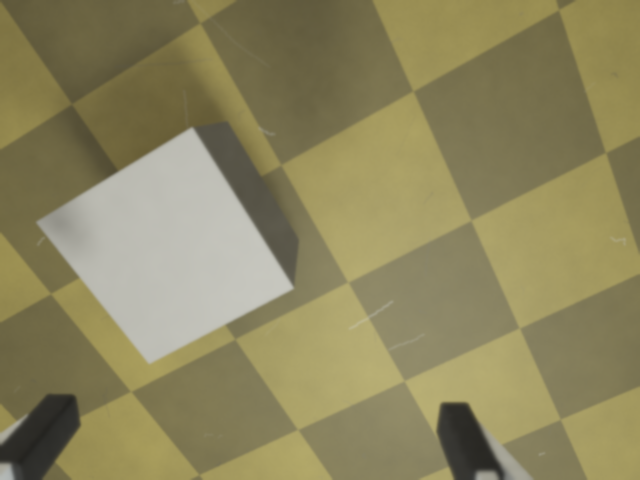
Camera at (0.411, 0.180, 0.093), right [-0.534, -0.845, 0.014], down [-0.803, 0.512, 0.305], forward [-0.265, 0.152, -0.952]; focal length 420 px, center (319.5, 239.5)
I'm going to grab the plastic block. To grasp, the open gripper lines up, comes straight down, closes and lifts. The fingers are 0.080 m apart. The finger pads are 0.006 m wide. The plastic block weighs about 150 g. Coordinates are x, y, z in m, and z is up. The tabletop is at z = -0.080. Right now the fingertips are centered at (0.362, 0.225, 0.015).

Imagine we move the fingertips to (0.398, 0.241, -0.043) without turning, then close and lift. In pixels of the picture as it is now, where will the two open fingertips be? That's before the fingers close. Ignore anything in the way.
(62, 236) and (299, 243)

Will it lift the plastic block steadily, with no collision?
Yes
